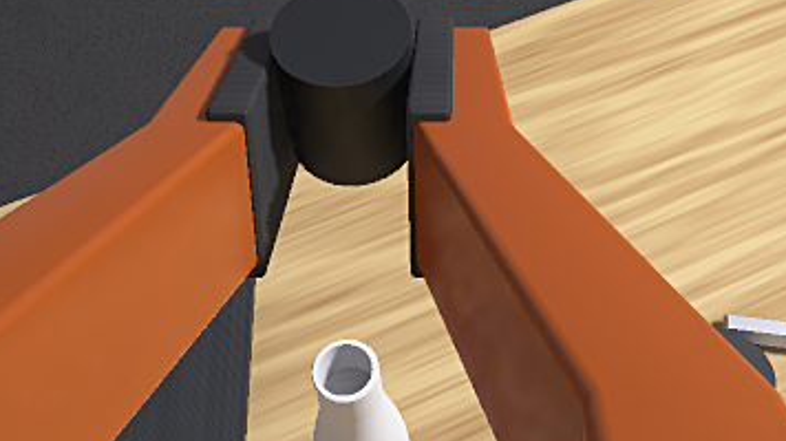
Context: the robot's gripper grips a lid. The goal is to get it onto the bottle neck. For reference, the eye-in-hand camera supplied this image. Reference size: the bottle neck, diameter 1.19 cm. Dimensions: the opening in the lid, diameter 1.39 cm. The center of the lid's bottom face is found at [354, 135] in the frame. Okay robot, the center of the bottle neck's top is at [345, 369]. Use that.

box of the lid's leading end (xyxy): [292, 87, 417, 187]
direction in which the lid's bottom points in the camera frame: [0.02, 0.62, 0.79]
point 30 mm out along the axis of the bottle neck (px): [327, 289]
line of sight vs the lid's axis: 37 degrees
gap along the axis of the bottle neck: 62.5 mm
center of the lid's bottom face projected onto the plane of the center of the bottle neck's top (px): [383, 340]

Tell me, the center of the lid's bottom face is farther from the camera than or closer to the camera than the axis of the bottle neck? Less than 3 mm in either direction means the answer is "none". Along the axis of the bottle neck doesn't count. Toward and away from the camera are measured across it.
farther
